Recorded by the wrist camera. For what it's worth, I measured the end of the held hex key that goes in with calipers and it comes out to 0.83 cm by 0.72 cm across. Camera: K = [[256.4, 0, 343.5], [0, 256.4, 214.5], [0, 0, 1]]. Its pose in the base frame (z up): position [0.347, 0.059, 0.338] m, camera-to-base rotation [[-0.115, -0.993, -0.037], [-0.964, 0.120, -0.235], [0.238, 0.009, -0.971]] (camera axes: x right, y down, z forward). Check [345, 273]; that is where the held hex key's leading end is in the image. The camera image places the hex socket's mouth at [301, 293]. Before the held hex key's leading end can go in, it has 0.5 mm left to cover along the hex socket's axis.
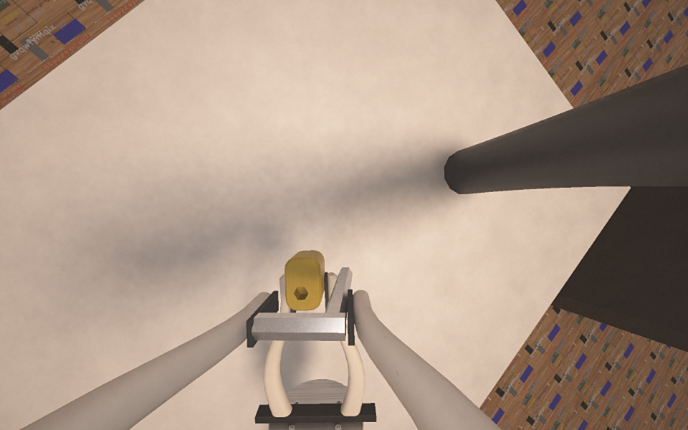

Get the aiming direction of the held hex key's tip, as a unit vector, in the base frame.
[-0.03, -0.30, -0.95]

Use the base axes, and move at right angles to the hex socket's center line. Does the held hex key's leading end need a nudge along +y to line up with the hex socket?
Yes

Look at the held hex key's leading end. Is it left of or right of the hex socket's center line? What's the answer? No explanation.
Right

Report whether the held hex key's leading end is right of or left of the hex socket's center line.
Right

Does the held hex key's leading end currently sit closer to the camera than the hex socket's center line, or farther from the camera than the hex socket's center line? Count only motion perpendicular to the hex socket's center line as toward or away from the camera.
Closer

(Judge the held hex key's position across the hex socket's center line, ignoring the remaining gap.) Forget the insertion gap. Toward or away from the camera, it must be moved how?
Away from the camera

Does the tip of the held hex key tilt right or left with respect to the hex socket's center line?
Right

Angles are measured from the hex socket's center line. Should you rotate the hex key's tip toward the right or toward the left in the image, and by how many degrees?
Toward the left, 3°

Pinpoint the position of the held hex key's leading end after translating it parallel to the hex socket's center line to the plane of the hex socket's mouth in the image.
[345, 273]

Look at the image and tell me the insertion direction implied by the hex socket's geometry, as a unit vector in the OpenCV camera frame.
[0.02, -0.03, 1.00]

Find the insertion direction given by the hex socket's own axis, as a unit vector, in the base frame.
[-0.01, -0.25, -0.97]

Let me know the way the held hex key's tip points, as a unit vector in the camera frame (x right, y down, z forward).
[0.07, -0.01, 1.00]

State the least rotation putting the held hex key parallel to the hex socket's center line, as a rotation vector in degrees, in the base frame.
[3, -1, 0]

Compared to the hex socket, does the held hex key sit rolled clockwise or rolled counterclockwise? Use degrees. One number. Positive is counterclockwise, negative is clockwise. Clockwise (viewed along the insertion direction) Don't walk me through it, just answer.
0
